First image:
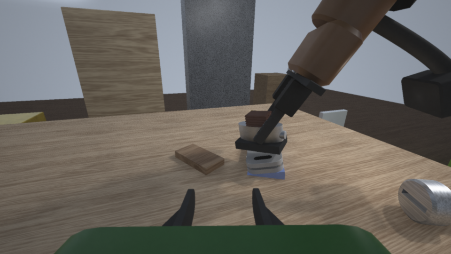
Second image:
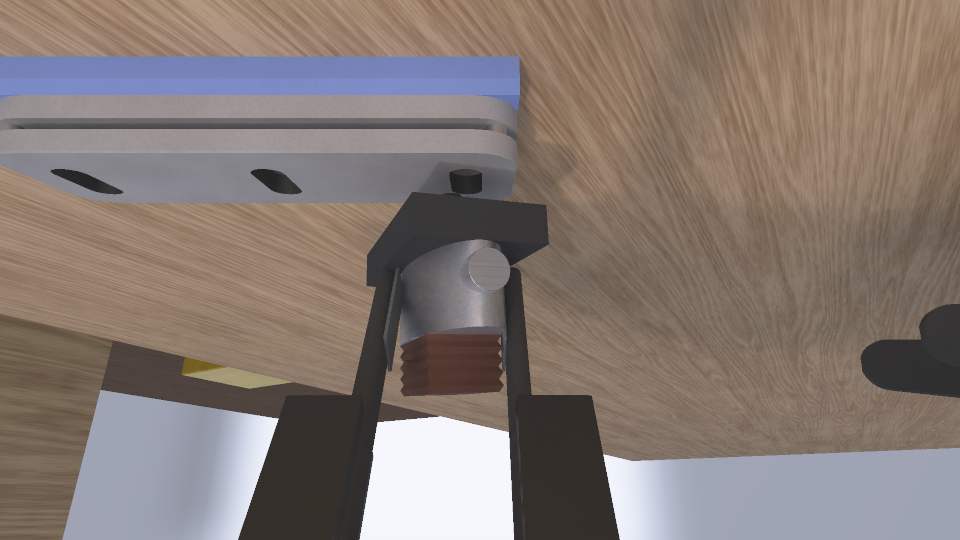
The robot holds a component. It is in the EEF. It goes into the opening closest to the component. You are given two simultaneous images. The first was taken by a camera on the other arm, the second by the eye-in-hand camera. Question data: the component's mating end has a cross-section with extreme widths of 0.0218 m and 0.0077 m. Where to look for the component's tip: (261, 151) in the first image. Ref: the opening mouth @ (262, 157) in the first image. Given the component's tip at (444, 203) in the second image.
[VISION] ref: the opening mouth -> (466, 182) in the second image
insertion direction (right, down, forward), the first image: [0.22, 0.93, 0.30]
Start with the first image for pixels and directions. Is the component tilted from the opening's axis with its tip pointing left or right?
left
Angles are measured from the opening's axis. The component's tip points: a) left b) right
a
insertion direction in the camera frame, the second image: [0.00, -0.99, 0.15]
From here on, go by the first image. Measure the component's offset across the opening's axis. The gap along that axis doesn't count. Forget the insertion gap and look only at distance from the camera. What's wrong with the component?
Too far from the camera.
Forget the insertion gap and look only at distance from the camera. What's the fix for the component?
Move it toward the camera.
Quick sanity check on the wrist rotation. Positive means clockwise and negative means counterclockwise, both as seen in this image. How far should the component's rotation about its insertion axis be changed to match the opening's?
-21°
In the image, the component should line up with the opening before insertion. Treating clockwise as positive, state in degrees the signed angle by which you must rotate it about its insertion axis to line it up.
-21°
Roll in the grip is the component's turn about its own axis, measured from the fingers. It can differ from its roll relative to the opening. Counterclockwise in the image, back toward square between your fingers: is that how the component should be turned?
Yes
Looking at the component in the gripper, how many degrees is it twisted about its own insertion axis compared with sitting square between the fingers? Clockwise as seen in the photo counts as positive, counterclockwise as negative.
21°
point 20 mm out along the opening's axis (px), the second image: (465, 253)
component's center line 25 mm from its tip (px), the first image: (260, 133)
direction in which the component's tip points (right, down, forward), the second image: [-0.04, -0.97, 0.23]
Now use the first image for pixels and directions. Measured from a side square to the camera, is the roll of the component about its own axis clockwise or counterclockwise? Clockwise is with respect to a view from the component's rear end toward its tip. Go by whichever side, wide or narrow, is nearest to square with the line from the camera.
clockwise
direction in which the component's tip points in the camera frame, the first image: [0.16, 0.92, 0.35]
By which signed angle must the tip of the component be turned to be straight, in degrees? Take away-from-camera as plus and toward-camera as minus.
-2°
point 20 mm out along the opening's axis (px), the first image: (260, 143)
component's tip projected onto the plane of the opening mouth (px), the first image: (262, 155)
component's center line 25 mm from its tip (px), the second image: (446, 292)
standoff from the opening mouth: 6 mm
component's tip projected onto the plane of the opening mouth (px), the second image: (444, 182)
